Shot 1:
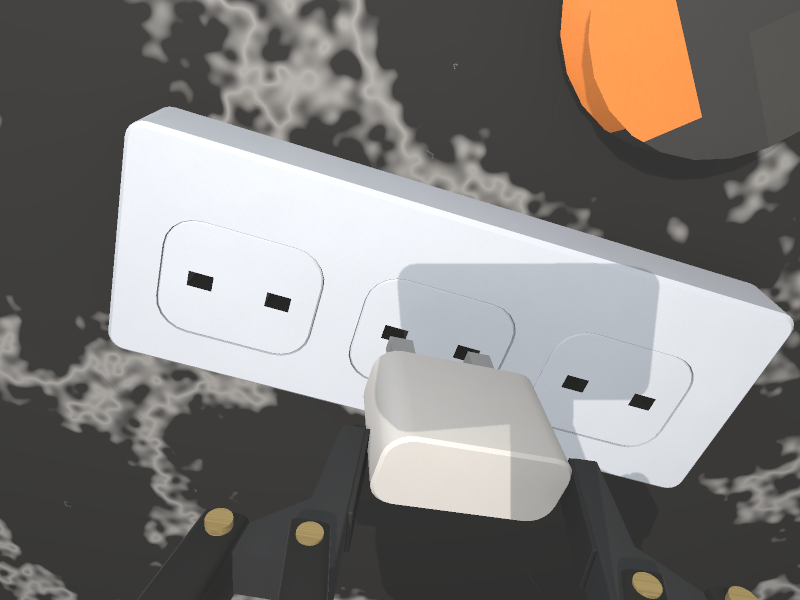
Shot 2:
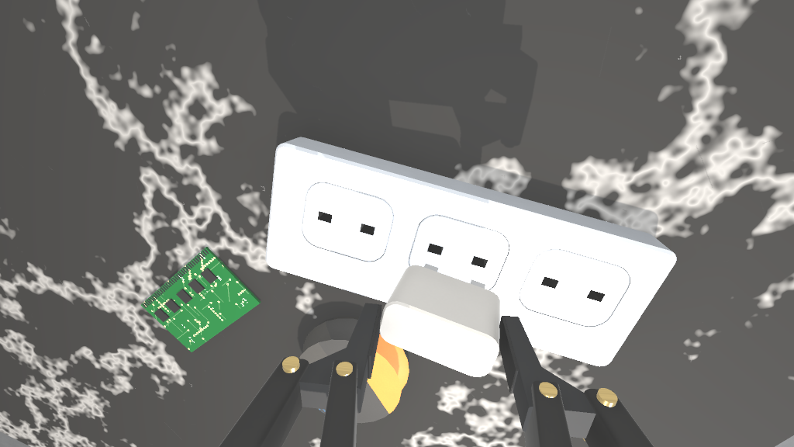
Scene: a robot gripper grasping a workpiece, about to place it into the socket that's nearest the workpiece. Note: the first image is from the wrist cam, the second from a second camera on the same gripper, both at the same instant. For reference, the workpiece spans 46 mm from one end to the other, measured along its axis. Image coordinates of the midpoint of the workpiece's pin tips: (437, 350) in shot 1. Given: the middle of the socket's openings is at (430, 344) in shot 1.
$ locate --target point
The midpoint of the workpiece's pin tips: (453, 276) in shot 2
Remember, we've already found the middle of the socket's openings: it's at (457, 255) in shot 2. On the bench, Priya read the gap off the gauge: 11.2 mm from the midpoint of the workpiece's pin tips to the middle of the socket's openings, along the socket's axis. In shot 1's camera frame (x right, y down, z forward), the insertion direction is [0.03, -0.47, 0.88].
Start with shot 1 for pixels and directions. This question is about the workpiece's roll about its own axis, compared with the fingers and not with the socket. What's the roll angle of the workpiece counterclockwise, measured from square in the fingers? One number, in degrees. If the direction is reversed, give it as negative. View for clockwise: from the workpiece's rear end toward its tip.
-11
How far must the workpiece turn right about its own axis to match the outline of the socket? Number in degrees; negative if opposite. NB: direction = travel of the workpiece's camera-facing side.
0
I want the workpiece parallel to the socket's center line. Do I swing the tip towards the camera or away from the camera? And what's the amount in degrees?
3 degrees away
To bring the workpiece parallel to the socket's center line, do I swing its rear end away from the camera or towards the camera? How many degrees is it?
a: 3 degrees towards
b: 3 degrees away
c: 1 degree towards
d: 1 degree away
a
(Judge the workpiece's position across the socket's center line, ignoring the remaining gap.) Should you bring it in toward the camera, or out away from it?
Out away from it
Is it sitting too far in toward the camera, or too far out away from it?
Too far in toward the camera
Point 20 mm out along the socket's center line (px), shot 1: (433, 385)
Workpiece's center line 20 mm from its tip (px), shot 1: (450, 399)
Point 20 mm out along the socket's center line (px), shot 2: (457, 276)
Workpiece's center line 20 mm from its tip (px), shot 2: (447, 299)
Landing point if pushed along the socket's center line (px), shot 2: (454, 265)
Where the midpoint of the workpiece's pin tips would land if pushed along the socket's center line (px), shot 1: (436, 329)
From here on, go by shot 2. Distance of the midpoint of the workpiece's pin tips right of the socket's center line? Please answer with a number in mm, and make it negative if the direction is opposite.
-1.4
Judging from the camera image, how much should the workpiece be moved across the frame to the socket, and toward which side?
1.4 mm toward the right
